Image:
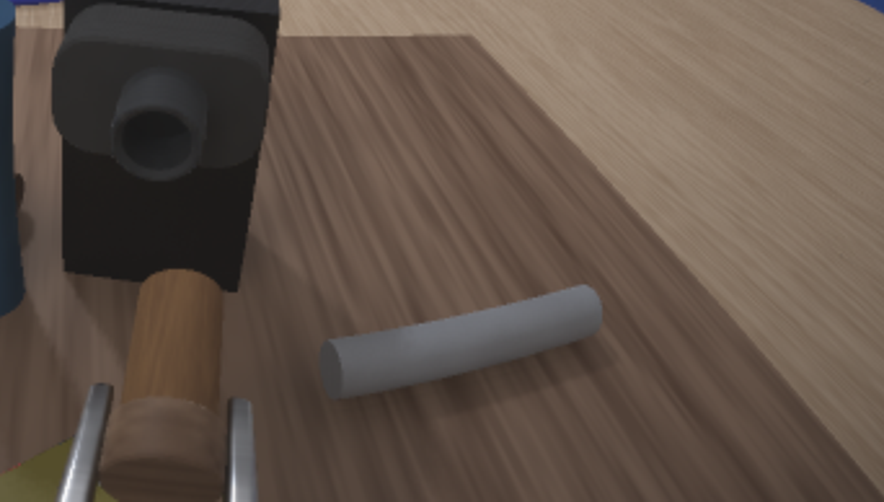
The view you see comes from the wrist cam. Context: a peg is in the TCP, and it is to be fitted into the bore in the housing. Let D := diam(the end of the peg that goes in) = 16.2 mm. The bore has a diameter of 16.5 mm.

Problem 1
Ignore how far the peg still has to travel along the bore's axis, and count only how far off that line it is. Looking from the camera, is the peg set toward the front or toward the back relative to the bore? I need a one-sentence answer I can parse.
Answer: It is set toward the back.
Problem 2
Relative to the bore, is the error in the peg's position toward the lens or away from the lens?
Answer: Away from the lens
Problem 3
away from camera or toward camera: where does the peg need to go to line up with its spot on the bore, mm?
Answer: toward camera, 8.7 mm
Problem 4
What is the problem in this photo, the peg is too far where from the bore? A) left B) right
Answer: B
